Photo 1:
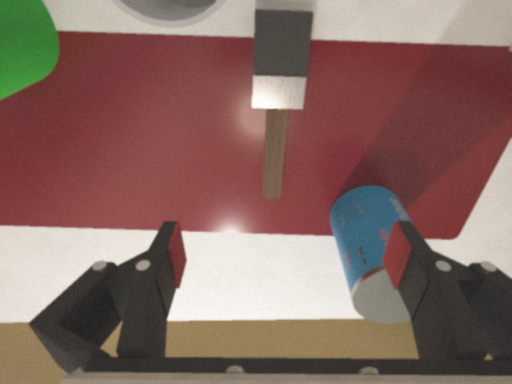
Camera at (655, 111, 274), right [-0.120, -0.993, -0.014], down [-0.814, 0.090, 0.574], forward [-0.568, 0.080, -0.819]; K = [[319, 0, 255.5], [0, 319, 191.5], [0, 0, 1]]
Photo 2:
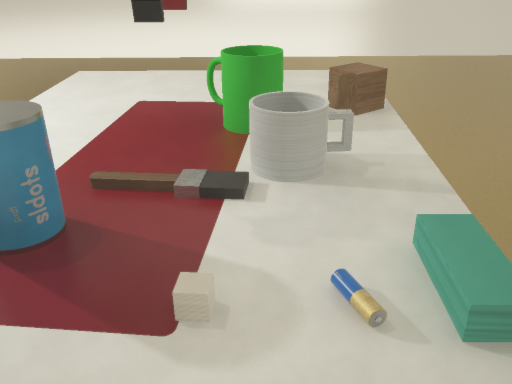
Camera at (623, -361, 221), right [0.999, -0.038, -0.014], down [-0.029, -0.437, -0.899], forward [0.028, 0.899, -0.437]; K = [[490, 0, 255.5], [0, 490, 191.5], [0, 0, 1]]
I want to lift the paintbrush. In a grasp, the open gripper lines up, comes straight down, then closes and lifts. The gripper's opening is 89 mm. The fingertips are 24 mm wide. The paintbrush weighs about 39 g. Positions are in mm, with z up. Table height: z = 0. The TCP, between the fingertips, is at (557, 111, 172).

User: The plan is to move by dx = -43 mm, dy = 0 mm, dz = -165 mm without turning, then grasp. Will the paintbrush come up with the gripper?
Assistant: Yes

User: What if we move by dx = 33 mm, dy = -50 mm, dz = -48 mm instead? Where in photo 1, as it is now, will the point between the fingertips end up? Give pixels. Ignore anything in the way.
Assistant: (375, 116)

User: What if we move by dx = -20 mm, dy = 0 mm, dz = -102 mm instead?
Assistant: (278, 163)

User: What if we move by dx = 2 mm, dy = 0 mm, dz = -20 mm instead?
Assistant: (282, 208)

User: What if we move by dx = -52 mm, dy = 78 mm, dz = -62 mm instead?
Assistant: (175, 242)
